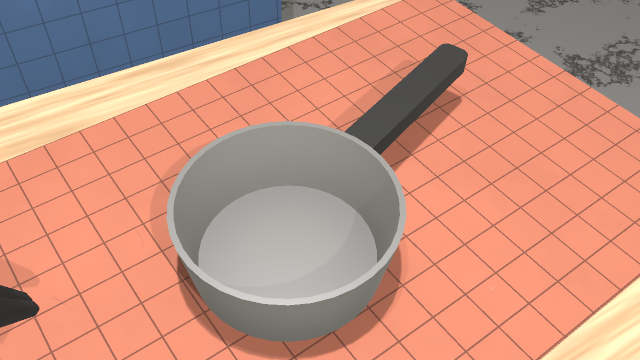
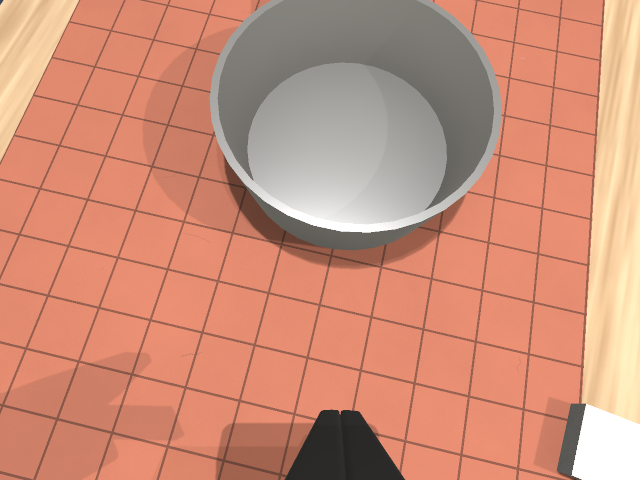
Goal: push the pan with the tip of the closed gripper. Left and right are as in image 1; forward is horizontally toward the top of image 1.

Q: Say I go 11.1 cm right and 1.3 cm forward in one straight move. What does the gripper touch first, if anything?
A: Nothing
